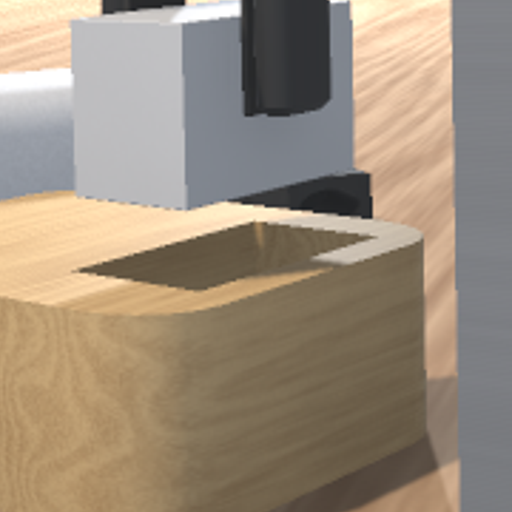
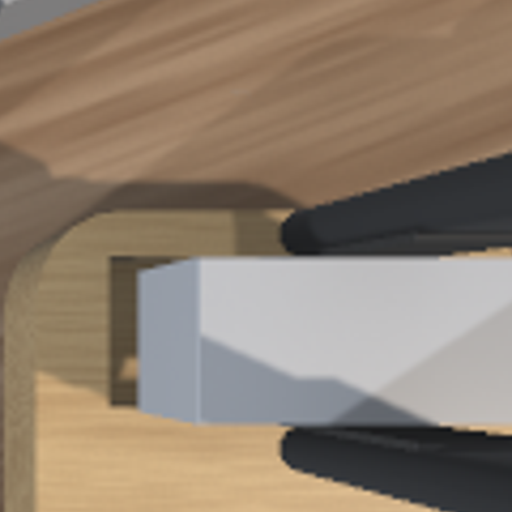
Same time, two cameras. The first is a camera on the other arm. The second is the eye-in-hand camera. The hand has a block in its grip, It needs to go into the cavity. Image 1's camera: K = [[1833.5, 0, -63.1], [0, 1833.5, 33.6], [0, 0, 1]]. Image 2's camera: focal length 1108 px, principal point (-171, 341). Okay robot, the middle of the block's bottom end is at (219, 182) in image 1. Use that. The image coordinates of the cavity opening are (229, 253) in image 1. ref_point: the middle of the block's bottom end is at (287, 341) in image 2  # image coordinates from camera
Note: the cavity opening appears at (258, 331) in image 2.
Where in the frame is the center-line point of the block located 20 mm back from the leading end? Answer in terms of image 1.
(215, 16)
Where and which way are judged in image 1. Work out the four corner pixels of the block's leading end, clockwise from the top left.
(75, 197), (247, 158), (354, 169), (186, 211)
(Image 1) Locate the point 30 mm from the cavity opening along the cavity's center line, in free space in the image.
(222, 2)
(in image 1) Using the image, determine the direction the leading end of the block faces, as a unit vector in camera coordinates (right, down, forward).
[0.04, 1.00, 0.08]
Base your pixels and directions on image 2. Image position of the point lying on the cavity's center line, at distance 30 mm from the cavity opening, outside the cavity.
(381, 328)
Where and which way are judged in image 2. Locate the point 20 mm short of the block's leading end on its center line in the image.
(372, 341)
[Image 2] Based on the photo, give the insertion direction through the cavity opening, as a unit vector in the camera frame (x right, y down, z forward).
[0.00, 0.00, 1.00]
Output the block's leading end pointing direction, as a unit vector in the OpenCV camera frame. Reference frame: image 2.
[0.00, 0.00, 1.00]
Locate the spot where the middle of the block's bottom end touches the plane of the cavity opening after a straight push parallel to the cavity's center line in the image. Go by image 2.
(258, 341)
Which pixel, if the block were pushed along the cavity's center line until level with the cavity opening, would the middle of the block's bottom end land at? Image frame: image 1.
(221, 252)
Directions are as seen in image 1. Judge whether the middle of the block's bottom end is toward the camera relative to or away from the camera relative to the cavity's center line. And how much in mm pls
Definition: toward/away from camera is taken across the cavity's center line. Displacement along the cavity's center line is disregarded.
away, 0.7 mm
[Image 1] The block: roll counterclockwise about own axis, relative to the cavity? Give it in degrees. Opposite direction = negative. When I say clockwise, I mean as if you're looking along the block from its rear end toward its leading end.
0
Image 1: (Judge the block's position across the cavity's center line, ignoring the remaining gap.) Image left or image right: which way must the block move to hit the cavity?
Image right
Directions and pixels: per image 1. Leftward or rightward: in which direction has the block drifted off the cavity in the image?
Leftward
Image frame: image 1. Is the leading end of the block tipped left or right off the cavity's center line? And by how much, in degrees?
0 degrees
